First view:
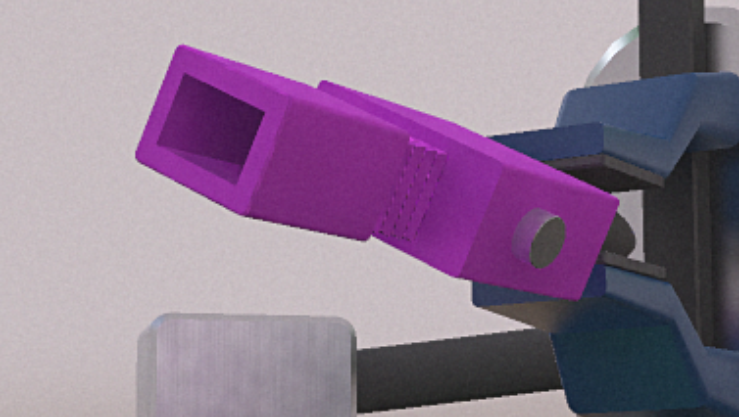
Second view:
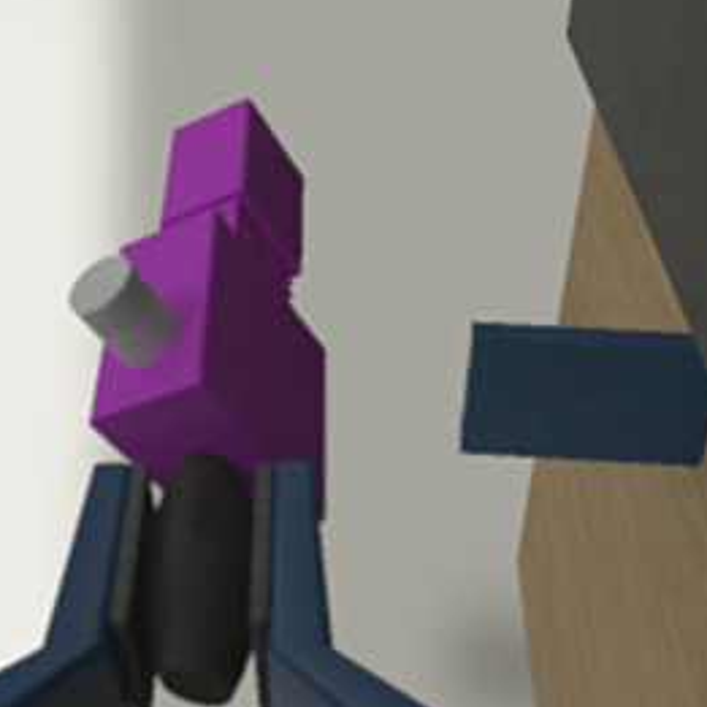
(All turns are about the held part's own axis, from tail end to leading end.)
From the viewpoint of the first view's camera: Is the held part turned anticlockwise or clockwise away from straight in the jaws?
Clockwise

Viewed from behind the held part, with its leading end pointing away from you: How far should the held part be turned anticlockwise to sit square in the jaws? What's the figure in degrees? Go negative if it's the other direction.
-27.4

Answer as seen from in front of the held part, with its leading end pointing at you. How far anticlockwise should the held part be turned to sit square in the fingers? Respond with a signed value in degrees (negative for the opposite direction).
27.4

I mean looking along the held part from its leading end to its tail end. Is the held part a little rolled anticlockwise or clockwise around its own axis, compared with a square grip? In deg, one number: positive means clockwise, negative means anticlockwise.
27.4

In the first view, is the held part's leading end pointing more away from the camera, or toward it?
Toward
